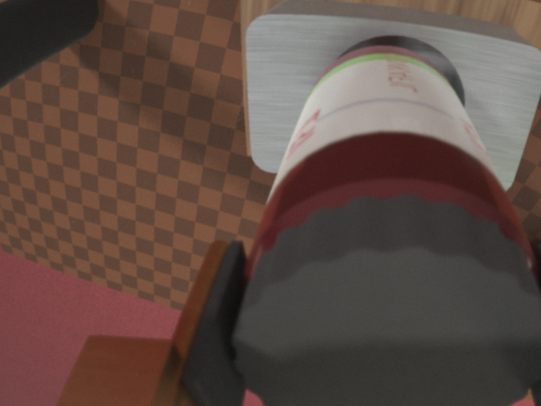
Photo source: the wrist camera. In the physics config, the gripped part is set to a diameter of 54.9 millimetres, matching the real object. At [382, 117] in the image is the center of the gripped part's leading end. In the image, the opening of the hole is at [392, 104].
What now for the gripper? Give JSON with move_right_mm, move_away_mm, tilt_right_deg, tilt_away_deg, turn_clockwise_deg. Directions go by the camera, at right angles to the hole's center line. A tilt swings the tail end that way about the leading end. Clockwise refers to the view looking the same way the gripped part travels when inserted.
{"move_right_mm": 3.8, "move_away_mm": 2.1, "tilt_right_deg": -2, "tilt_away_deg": 2, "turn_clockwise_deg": 0}
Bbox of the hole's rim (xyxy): [320, 35, 464, 166]
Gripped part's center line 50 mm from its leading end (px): [386, 184]
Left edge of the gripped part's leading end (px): [312, 118]
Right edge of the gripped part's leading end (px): [451, 118]
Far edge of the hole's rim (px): [391, 166]
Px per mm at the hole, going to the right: 2.5
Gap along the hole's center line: 18.5 mm
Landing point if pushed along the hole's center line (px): [383, 99]
